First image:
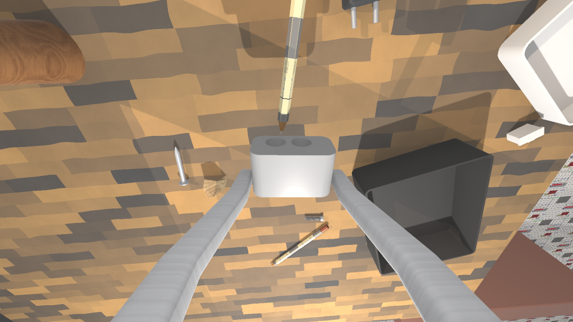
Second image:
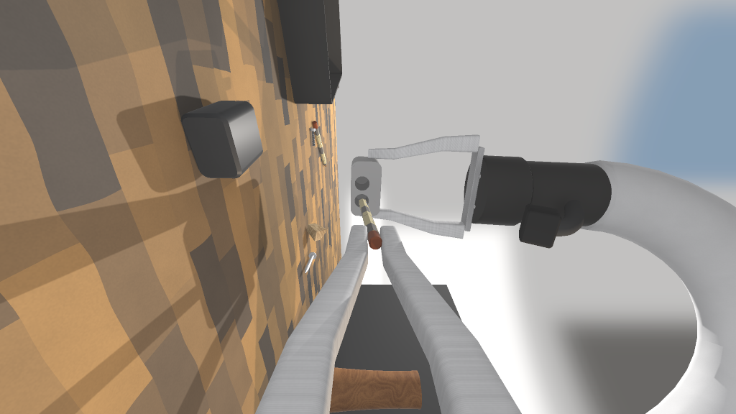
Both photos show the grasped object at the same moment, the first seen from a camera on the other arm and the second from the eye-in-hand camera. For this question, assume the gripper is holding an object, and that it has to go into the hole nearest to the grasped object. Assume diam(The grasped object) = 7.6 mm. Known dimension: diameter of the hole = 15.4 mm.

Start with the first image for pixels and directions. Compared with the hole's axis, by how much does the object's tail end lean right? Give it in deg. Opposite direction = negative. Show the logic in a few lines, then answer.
Leading end at (281, 133)
50 mm back along its center line: (291, 57)
If it were straight, that would be at (281, 56)
The difference has a component of 9.6 px right
At about 1.67 px/mm, that's 9.6 / 1.67 = 5.7 mm
Its tail end leans asin(5.7 / 50) = 7° that way, so its leading end points left
Final answer: +7

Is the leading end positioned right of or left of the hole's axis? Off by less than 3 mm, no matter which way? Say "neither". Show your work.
Leading end at (281, 133), hole at (275, 142)
Gap along the axis ≈ 6.2 mm
Pushed straight in, it lands at (281, 141)
Its miss has a component of 5.4 px right
Scale that way ≈ 1.34 px/mm
Offset = 5.4 / 1.34 = 4.0 mm
Final answer: right

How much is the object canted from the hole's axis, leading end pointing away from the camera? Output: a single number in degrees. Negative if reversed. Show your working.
If it were straight, the object would be seen about 67° from end-on
It's seen about 65° from end-on
Its tail end leans 67 - 65 = 2° closer to the camera, so its leading end points farther from the camera
Final answer: +2
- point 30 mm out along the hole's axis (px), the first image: (275, 101)
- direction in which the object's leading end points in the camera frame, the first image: [-0.13, 0.83, 0.54]
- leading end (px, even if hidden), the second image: (361, 199)
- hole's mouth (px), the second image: (361, 200)
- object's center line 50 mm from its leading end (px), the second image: (364, 209)
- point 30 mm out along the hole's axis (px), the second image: (362, 210)
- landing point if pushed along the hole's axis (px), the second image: (361, 197)
